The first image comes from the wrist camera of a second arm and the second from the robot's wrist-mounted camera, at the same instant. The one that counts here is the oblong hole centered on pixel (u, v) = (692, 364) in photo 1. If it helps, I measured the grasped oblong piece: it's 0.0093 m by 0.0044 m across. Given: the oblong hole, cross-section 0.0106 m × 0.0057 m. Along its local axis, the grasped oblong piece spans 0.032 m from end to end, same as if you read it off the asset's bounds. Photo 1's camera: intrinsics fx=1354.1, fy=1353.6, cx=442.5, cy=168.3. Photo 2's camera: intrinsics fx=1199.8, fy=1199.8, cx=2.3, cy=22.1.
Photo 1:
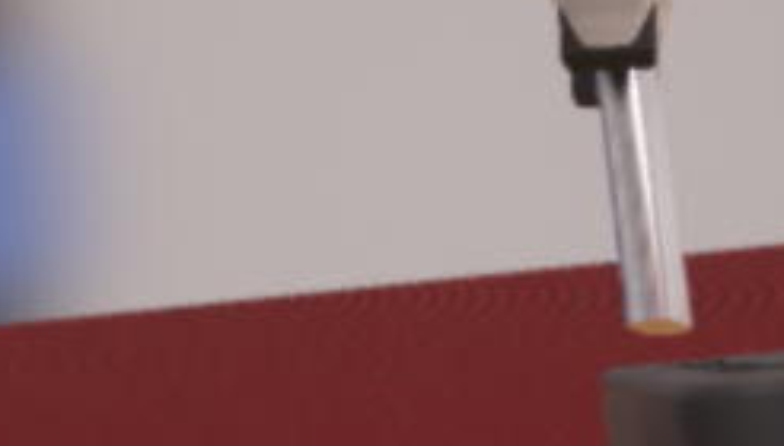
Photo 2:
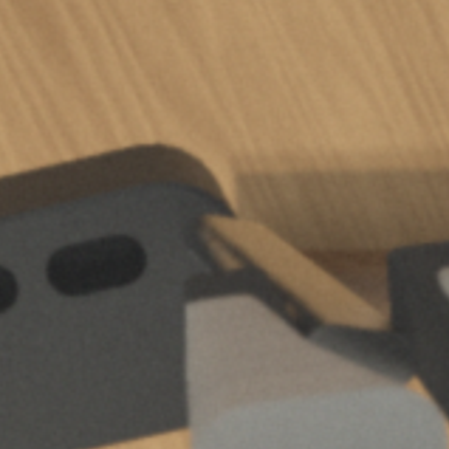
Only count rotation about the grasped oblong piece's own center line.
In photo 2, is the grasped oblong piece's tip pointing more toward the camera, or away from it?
away
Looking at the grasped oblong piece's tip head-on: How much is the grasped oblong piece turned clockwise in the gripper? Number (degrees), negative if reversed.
-19
